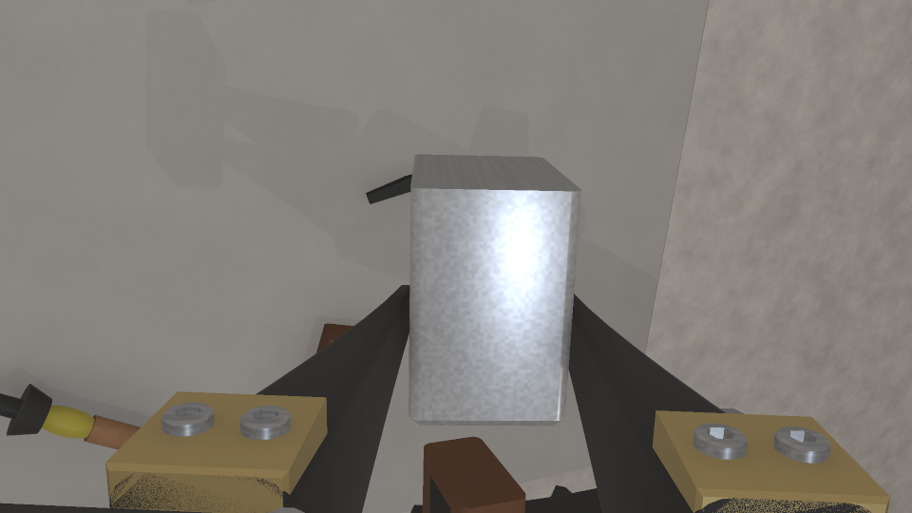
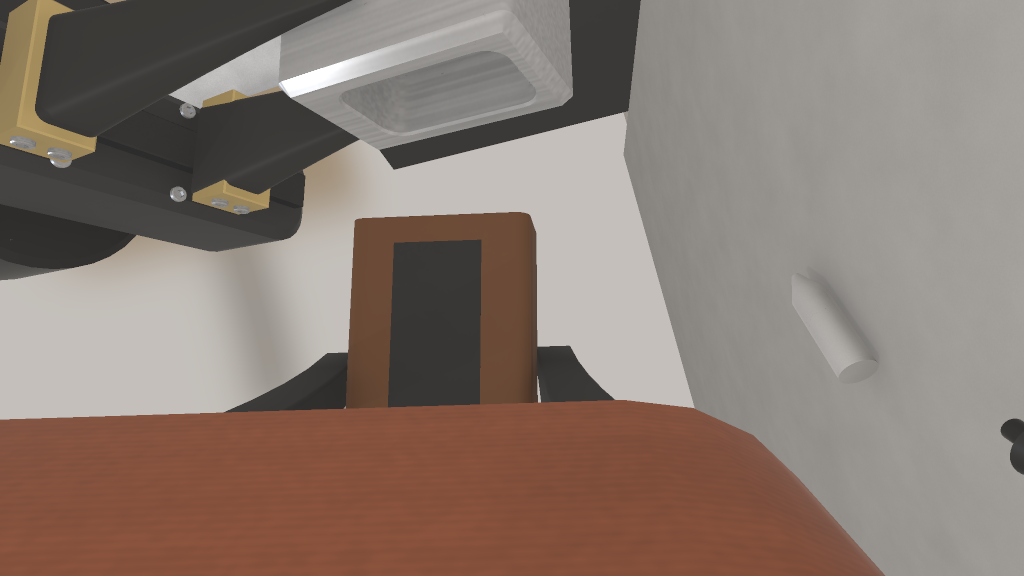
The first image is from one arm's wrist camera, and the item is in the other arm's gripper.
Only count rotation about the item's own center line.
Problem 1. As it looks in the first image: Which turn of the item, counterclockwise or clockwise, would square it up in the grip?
counterclockwise
